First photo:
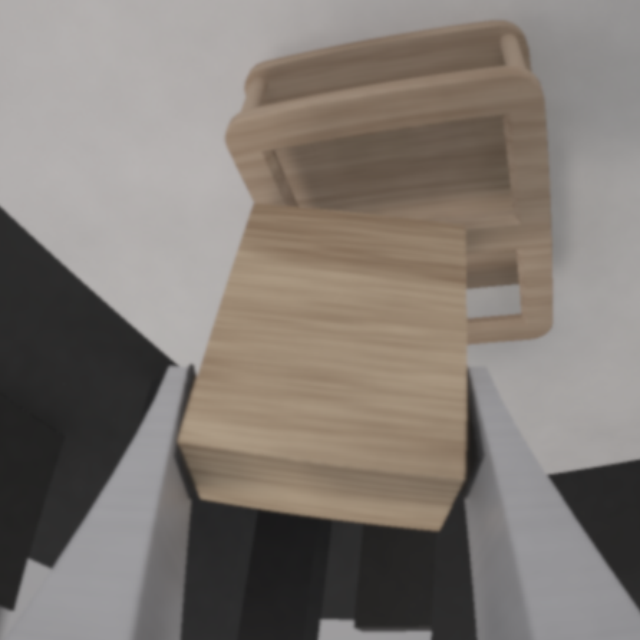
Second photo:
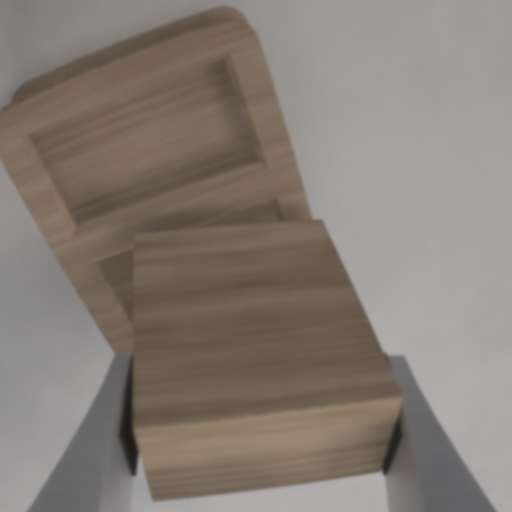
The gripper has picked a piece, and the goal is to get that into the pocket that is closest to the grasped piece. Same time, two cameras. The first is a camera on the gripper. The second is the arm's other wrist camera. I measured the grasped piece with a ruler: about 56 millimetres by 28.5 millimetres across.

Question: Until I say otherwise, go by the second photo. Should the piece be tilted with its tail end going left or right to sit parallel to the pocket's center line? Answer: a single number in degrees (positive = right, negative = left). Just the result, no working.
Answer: -2

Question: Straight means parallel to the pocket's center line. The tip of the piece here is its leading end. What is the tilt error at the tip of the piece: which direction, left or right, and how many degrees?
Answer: Left, 2°

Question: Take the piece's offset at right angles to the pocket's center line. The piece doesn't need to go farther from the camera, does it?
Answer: Yes, it does.

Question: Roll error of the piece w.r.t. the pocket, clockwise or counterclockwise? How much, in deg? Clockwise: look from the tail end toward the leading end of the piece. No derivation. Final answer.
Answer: Clockwise, 17 degrees

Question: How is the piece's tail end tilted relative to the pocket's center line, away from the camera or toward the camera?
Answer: Away

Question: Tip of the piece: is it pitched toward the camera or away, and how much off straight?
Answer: Toward, 2°
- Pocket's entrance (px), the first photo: (397, 186)
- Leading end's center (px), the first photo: (356, 251)
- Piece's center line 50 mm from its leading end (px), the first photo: (332, 405)
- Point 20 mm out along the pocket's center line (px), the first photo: (395, 237)
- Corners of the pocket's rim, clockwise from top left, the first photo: (270, 155), (503, 120), (514, 219), (309, 243)
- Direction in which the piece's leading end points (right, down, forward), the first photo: [0.15, -0.78, 0.60]
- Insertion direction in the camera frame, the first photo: [0.11, -0.81, 0.58]
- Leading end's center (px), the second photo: (230, 264)
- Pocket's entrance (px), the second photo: (199, 275)
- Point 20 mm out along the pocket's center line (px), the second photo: (202, 311)
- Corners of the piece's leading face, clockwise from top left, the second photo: (134, 234), (322, 218), (315, 292), (145, 309)
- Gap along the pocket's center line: 14 mm
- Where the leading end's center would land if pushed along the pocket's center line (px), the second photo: (227, 241)
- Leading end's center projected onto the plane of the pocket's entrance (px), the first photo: (359, 217)

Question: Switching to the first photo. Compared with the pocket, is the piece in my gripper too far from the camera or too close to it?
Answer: It's too far from the camera.
